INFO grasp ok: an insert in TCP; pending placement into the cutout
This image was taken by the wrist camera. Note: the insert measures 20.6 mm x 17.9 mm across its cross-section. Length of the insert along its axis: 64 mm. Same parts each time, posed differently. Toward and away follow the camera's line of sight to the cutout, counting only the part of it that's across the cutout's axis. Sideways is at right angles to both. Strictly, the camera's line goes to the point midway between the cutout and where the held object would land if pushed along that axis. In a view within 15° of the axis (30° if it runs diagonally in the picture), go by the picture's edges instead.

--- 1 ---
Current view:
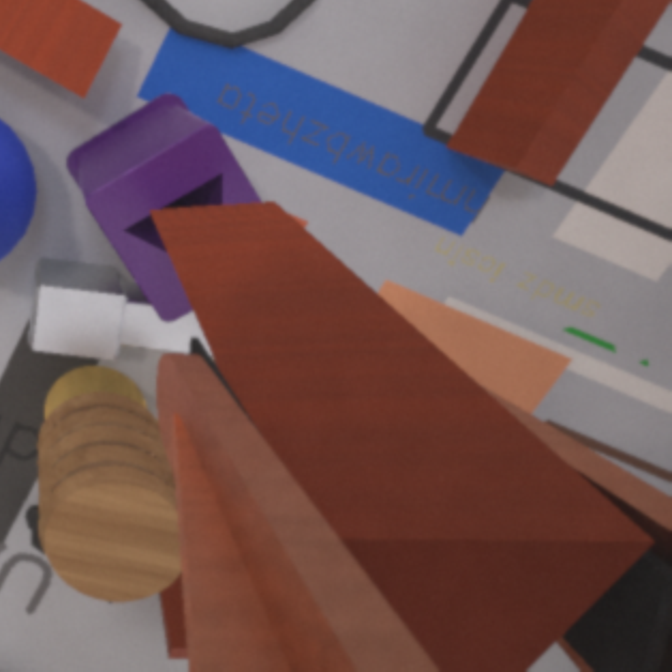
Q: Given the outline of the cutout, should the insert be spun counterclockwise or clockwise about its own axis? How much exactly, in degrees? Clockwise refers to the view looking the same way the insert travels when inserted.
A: 27° counterclockwise
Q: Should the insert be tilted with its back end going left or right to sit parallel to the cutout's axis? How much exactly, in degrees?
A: 3° right
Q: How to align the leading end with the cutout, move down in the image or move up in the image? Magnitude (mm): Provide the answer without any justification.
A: 2.4 mm down

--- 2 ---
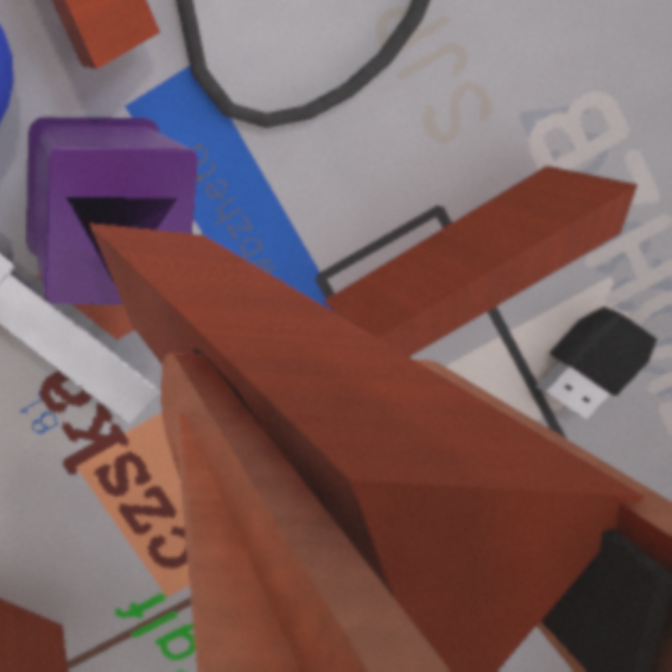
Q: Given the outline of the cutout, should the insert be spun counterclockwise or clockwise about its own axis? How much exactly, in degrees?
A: 6° counterclockwise
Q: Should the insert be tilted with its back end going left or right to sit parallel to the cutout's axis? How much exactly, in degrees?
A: 5° left
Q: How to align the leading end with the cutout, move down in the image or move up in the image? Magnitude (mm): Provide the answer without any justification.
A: 2.3 mm up

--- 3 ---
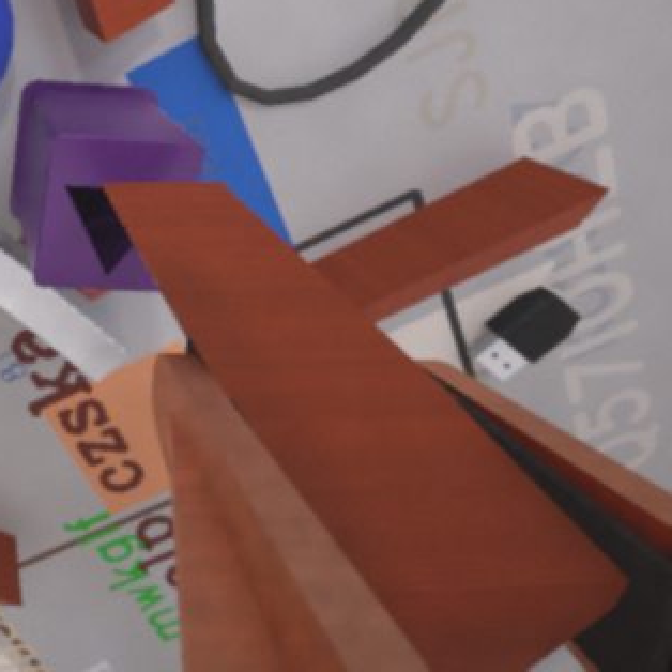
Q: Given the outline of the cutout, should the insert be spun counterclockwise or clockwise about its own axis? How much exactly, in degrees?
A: 4° clockwise
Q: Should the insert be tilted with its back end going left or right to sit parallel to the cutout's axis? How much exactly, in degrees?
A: 0°
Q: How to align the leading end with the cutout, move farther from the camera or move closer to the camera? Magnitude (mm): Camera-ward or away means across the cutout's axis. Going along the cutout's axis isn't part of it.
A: 2.0 mm farther

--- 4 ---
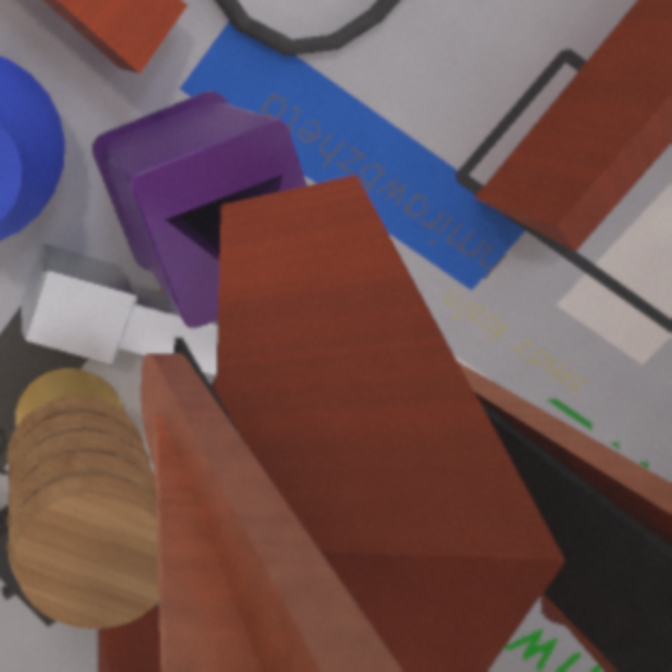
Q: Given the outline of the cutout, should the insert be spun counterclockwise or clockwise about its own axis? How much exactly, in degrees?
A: 0°
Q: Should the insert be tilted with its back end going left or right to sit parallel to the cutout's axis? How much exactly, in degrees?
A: 20° right
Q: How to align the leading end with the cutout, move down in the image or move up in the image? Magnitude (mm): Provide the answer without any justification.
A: 3.2 mm down

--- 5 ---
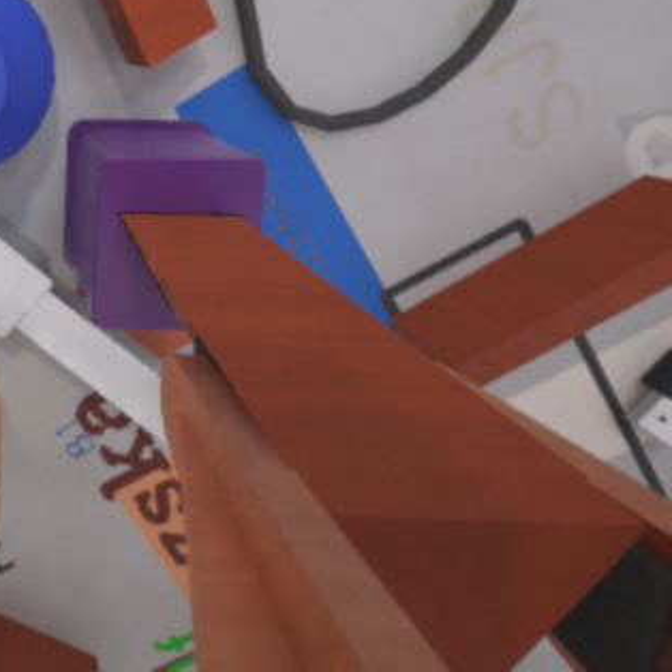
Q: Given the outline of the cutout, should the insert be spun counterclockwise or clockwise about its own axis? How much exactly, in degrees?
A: 0°
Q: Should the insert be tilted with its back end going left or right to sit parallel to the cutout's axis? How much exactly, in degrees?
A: 0°
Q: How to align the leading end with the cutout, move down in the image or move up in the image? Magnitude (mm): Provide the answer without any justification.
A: 0.0 mm

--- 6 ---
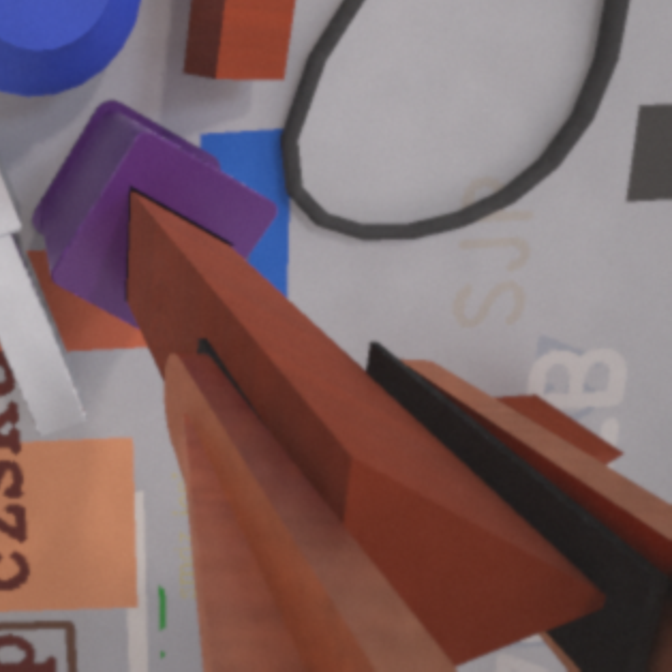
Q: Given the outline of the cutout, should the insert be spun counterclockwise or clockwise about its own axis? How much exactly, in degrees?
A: 0°
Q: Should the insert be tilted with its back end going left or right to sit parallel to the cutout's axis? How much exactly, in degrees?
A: 0°
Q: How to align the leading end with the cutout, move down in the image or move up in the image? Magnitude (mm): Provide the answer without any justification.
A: 0.2 mm up

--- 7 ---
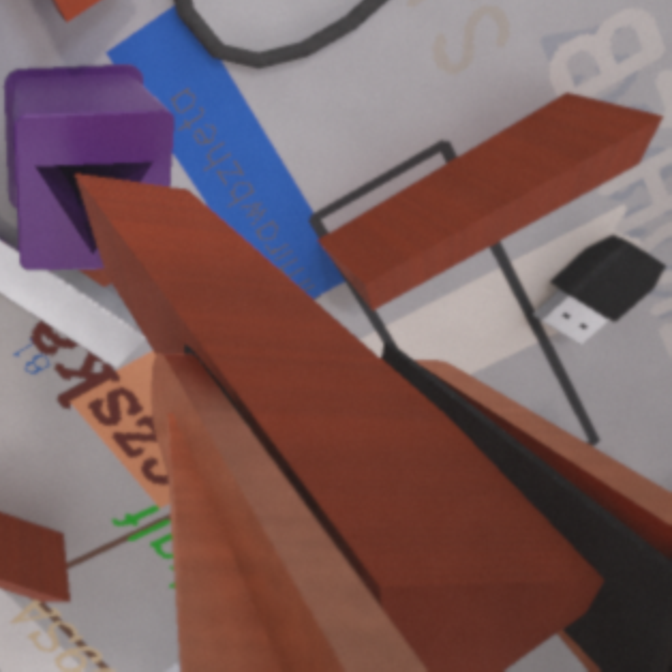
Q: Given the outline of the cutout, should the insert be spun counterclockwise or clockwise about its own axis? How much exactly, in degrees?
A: 14° counterclockwise
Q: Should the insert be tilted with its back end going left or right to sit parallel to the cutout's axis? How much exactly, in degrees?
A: 8° left

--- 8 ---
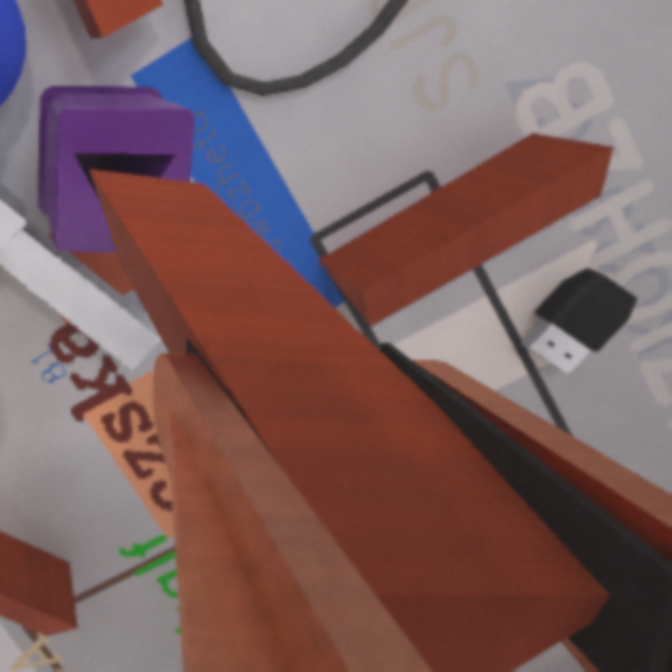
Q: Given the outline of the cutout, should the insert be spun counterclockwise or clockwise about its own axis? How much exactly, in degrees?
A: 9° counterclockwise
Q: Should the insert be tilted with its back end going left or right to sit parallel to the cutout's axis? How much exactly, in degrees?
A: 7° left
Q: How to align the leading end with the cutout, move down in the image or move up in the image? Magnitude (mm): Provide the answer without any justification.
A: 1.6 mm down
